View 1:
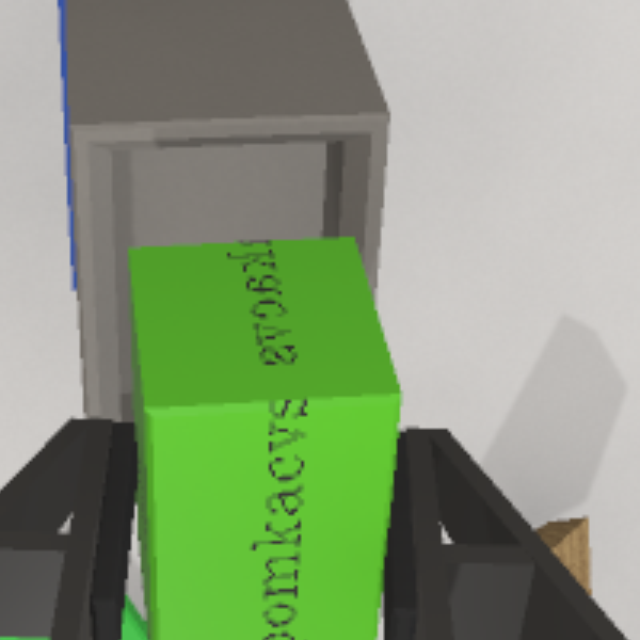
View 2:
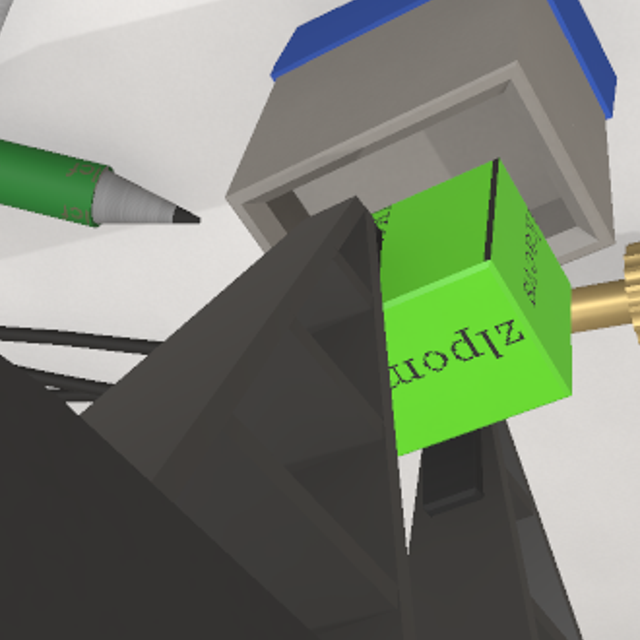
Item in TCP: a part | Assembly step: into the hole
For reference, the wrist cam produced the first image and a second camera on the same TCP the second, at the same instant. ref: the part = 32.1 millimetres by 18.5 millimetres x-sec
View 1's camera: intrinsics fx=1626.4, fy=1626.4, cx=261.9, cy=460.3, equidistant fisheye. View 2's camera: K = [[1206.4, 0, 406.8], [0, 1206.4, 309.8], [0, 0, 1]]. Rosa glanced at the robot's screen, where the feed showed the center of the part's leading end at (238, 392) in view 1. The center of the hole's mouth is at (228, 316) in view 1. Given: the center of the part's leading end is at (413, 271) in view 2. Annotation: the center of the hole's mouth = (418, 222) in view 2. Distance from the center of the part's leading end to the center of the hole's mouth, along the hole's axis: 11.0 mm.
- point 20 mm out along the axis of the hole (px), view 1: (252, 456)
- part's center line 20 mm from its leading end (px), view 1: (266, 551)
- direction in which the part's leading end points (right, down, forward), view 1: [-0.12, -0.65, 0.75]
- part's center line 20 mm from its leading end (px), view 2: (395, 375)
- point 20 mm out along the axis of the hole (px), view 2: (402, 314)
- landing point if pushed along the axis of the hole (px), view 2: (421, 222)
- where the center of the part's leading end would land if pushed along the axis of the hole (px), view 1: (226, 319)
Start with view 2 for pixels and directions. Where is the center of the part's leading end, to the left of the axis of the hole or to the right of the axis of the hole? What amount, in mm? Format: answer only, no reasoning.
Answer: right, 0.4 mm
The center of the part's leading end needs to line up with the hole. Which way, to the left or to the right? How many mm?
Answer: left, 0.4 mm
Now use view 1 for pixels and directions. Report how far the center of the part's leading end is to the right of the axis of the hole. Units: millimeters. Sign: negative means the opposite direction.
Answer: -0.3
